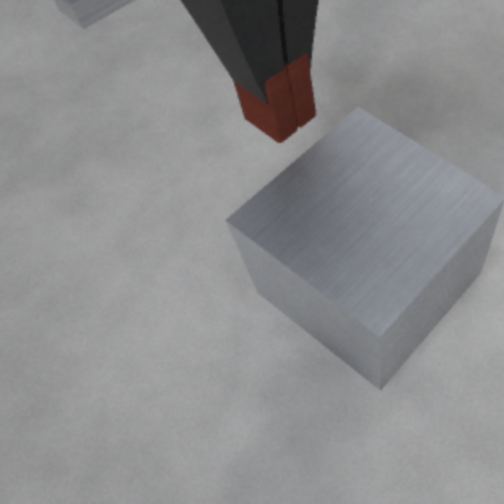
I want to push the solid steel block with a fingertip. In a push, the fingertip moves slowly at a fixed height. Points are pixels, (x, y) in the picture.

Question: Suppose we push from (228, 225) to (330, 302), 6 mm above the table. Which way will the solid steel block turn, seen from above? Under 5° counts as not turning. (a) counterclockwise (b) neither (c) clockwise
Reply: a

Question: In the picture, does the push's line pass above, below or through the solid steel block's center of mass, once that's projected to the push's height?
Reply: Below it

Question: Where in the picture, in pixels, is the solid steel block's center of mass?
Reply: (369, 249)

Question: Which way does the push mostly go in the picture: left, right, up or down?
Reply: right
